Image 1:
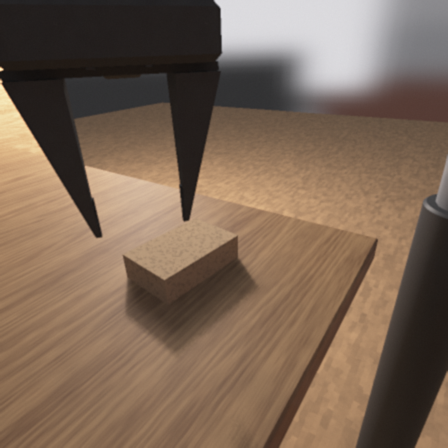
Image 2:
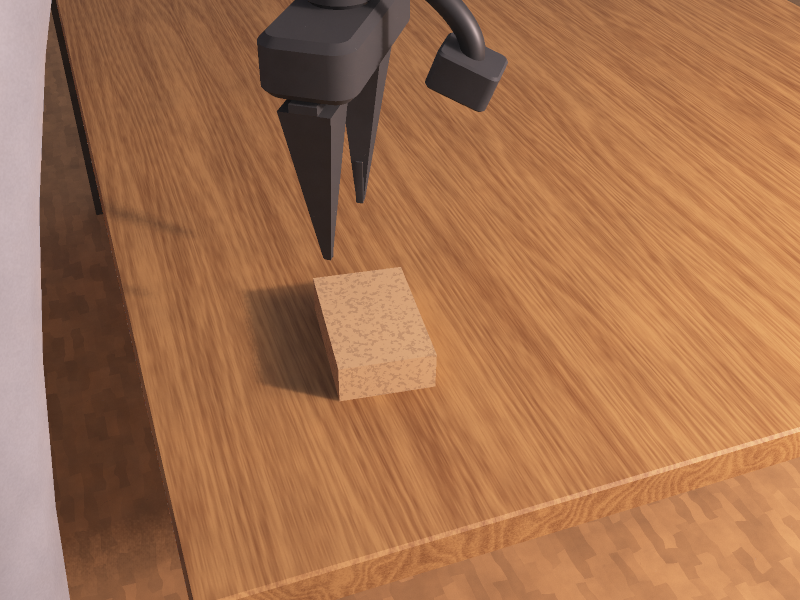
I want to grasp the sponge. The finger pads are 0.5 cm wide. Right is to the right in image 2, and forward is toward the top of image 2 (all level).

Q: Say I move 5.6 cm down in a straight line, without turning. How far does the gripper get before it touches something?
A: About 4.1 cm
